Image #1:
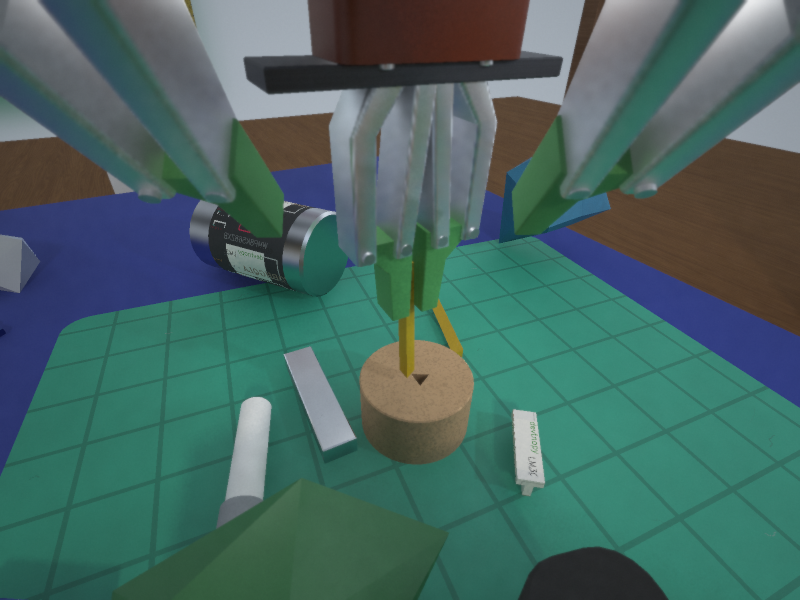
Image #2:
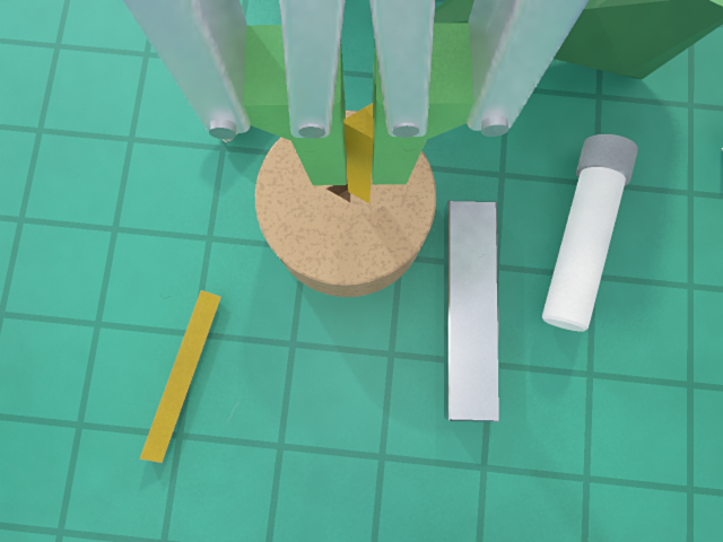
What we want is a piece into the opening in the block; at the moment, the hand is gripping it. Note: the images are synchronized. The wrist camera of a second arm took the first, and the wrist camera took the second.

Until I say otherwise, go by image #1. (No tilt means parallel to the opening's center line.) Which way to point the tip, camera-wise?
Away from the camera.
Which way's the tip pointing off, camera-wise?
Toward the camera.
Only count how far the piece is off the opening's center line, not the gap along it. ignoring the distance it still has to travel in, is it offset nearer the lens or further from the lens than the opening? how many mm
nearer the lens, 1 mm
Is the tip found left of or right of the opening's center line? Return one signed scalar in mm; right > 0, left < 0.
-7
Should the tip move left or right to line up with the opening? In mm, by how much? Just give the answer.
7 mm right
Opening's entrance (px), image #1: (420, 377)
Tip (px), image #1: (407, 372)
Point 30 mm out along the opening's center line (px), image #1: (422, 330)
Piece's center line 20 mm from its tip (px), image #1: (406, 339)
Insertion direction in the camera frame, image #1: [-0.01, 0.82, 0.57]
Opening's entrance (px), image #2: (342, 188)
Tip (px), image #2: (362, 191)
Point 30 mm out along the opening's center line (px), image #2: (338, 152)
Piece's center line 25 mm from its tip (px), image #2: (362, 168)
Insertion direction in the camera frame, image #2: [0.00, 0.17, 0.99]
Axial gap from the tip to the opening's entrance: 4 mm
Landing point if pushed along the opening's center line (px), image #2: (362, 196)
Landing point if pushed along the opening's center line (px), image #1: (406, 378)
